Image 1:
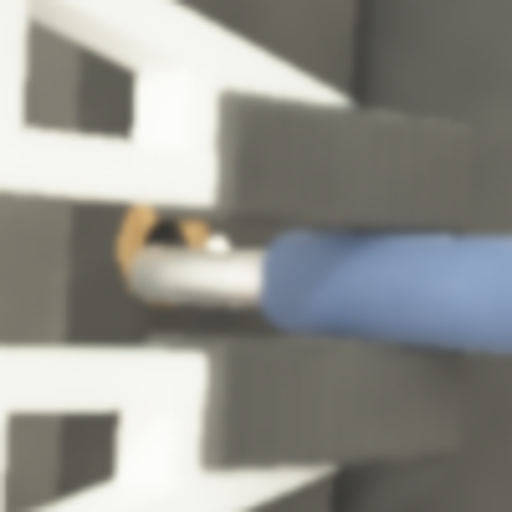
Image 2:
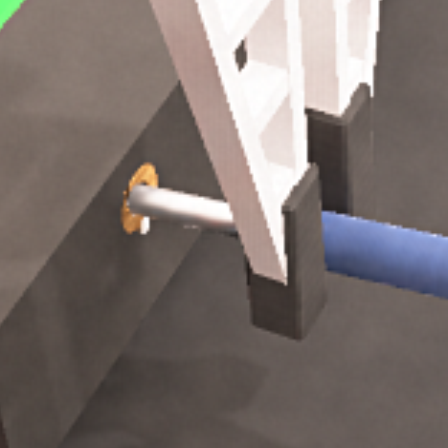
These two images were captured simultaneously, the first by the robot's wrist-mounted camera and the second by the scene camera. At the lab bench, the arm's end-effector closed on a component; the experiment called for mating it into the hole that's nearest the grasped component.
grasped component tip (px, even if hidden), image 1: [147, 272]
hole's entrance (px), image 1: [165, 248]
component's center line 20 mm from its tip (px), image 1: [316, 283]
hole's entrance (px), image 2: [138, 198]
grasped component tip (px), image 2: [132, 197]
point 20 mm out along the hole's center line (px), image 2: [278, 242]
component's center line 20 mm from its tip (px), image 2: [270, 228]
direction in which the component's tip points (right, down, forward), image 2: [-0.86, -0.13, 0.50]
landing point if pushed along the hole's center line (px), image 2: [130, 197]
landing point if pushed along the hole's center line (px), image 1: [144, 272]
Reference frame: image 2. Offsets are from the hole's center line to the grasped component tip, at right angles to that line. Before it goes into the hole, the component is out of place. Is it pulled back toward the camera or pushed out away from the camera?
Pulled back
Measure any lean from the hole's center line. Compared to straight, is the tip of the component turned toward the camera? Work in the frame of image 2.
No
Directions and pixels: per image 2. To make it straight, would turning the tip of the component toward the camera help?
Yes
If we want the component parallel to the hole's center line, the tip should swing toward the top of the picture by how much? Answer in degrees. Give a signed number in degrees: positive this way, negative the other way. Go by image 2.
4.3
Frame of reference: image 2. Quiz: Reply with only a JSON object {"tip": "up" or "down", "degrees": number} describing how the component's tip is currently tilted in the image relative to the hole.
{"tip": "down", "degrees": 4.3}
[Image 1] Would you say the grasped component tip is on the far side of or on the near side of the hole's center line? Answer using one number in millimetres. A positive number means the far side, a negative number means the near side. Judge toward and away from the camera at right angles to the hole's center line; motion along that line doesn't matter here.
-2
